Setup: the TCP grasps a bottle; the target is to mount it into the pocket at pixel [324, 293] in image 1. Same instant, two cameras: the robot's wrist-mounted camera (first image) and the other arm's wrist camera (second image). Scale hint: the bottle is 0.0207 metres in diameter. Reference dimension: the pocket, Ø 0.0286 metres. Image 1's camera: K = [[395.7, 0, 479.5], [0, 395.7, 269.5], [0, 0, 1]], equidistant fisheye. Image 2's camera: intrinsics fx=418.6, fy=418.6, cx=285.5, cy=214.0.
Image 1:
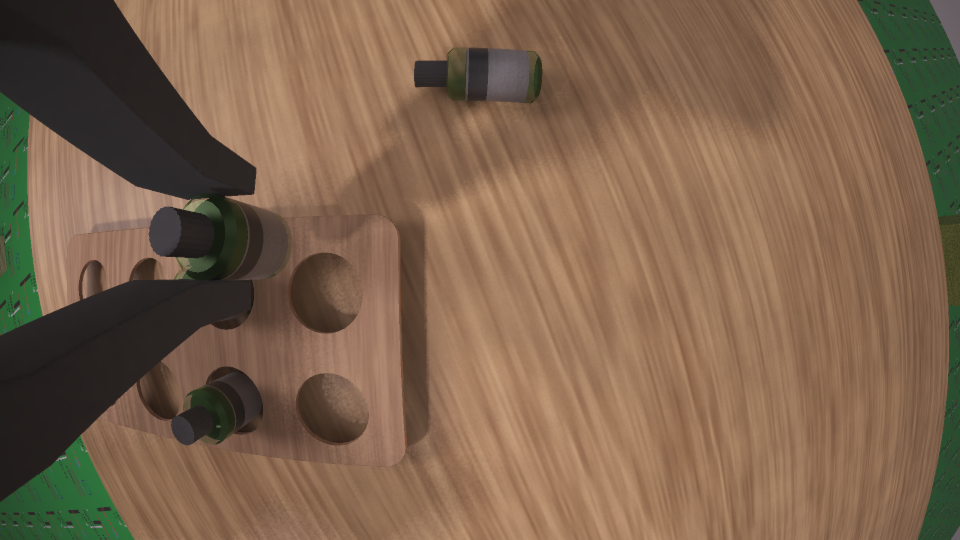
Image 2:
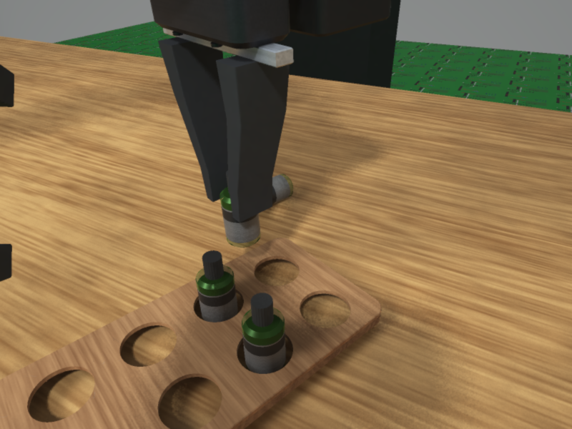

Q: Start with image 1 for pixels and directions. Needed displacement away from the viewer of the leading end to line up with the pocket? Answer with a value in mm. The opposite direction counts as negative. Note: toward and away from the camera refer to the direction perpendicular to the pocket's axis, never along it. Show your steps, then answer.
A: Image 1: leading end at (266,245), pocket at (324,293)
Image 2: leading end at (243,238), pocket at (276,270)
Let g be the gap along the axis, d the offset away from image 1's camera, and s the offset downward in image 1
s ≈ -15.5 mm
In image 1 it looks 16.2 mm out along the axis: 0.33 g + 0.93 d + 0.15 s = 16.2
In image 2 it looks 19.6 mm out along the axis: 0.75 g - 0.39 d - 0.52 s = 19.6
Solving: g = 21.7 mm, d = 12.2 mm
Final answer: -12.2
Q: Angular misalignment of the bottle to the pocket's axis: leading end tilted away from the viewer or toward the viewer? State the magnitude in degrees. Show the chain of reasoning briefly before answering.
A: If it were straight, the bottle would be seen about 28° from end-on
It's seen about 30° from end-on
Its back end leans 30 - 28 = 2° away from the viewer, so its leading end points toward the viewer
Final answer: 2° toward
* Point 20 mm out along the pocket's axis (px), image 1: (302,296)
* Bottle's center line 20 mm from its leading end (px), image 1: (230,240)
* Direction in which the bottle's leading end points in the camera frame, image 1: [-0.02, 0.01, 1.00]
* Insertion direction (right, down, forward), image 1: [-0.06, 0.01, 1.00]
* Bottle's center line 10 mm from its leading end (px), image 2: (242,225)
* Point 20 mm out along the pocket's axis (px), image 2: (275,244)
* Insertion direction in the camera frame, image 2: [0.02, 0.83, 0.55]
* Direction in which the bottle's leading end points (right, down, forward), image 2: [0.05, 0.82, 0.57]
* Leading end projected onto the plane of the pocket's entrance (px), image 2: (246,266)
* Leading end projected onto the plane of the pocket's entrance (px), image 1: (293,249)
